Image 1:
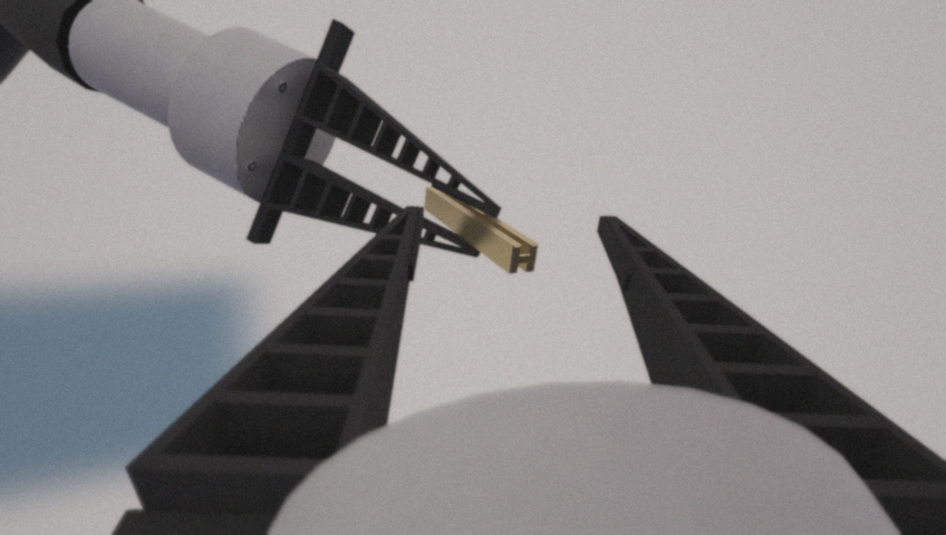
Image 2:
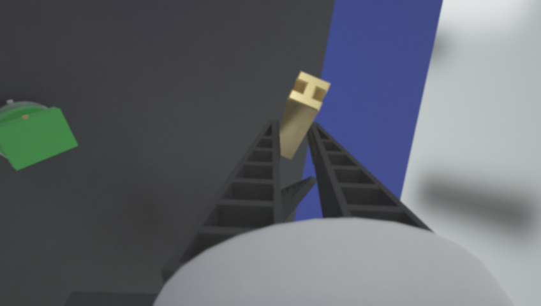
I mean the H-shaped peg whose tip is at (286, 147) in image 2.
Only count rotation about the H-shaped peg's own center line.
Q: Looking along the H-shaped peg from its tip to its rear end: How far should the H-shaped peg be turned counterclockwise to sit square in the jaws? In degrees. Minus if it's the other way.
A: -21.4
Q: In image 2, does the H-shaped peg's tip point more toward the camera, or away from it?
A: away
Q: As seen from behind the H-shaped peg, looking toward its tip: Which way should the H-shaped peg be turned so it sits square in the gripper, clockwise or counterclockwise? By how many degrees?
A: 21.4 deg counterclockwise
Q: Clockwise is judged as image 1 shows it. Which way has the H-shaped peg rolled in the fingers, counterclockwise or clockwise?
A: counterclockwise
